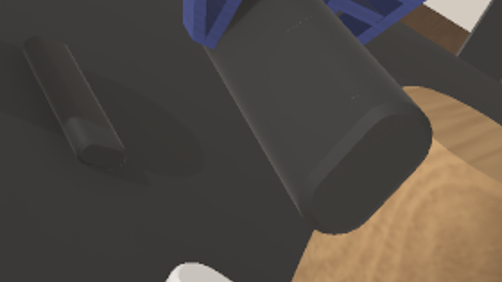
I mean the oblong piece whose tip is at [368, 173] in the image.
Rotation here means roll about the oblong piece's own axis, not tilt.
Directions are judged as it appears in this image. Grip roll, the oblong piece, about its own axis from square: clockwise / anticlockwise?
clockwise
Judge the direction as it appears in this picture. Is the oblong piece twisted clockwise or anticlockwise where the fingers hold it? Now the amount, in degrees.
clockwise, 15.0 degrees
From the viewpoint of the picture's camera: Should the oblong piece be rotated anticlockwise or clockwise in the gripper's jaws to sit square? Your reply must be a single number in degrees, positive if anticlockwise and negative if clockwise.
15.0
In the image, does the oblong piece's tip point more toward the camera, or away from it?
toward
